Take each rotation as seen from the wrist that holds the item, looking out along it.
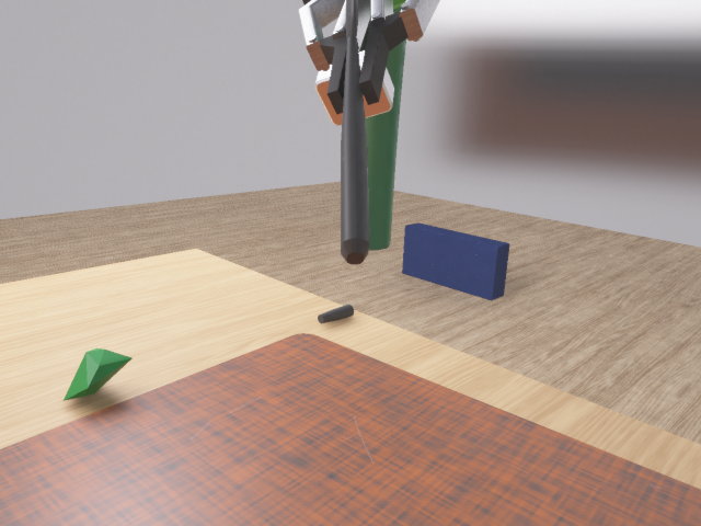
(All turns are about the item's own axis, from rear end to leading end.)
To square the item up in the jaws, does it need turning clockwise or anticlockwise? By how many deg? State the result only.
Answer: clockwise, 26.7°
